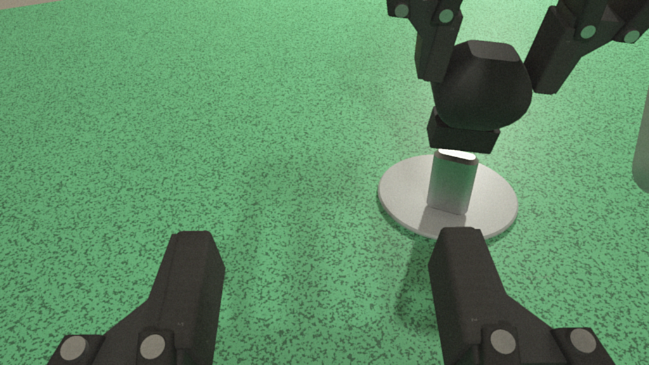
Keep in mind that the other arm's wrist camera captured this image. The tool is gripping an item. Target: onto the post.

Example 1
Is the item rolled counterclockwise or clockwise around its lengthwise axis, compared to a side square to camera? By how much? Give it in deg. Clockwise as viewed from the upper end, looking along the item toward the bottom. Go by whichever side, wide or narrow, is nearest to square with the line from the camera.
22° counterclockwise
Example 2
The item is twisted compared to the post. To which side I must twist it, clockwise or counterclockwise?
Clockwise
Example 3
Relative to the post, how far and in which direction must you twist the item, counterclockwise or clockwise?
Twist it 23° clockwise.
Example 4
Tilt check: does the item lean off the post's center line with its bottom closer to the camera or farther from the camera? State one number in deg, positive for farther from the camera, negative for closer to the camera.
+5
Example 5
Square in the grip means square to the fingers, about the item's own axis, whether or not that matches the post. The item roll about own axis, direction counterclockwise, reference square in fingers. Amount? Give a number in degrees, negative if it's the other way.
0
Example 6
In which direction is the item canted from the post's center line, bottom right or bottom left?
left
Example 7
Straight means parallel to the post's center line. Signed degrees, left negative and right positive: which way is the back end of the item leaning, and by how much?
+8°
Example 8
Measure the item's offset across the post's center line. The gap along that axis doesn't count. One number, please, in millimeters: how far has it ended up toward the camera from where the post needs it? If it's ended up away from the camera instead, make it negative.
+6 mm
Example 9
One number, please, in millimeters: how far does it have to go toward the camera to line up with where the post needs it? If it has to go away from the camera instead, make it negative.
-6 mm
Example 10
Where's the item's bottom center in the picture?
(457, 140)
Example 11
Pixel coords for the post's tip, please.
(456, 153)
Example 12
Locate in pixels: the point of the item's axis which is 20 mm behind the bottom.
(472, 103)
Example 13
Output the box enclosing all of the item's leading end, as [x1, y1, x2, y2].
[425, 127, 491, 154]
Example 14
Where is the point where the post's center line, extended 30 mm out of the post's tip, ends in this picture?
(468, 95)
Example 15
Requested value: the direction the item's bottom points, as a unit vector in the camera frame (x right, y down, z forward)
[-0.09, 0.70, 0.71]
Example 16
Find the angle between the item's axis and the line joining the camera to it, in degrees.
54
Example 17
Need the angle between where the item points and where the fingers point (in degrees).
0
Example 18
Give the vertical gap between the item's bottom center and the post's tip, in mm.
10
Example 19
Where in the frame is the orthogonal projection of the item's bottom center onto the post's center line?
(460, 134)
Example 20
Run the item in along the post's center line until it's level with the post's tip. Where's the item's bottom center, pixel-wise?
(454, 159)
